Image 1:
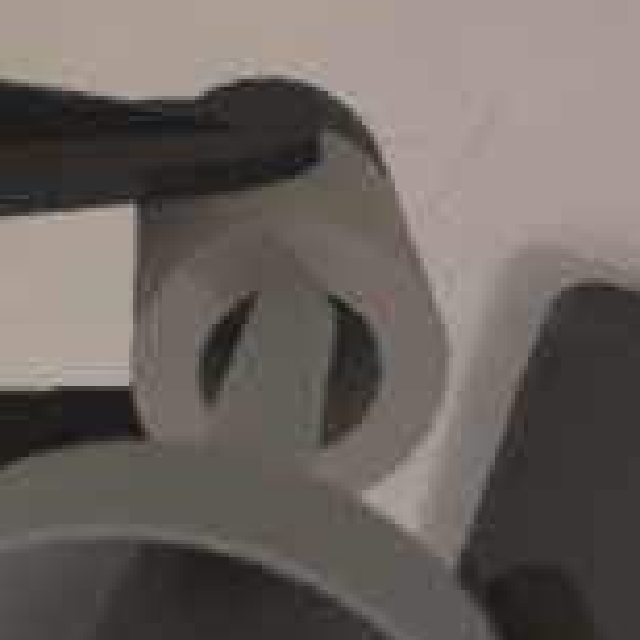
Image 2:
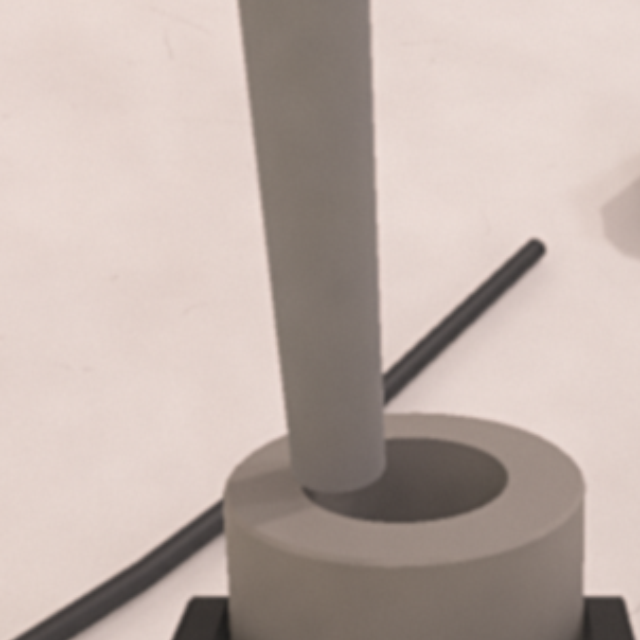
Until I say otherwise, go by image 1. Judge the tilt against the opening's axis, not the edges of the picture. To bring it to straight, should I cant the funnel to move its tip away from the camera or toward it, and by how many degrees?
Tip toward the camera, 2°
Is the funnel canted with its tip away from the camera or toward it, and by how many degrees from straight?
Tip away from the camera, 2°
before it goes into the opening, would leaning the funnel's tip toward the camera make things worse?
no
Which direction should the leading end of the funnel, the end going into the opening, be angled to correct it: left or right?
left
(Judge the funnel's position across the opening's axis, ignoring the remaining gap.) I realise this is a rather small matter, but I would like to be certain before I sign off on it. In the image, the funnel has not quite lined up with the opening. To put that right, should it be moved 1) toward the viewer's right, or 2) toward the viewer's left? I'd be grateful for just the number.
2
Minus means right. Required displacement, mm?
1.1 mm
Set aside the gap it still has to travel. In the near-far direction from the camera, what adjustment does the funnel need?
Move it farther from the camera.
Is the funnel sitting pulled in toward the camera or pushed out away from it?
Pulled in toward the camera, 5.6 mm.
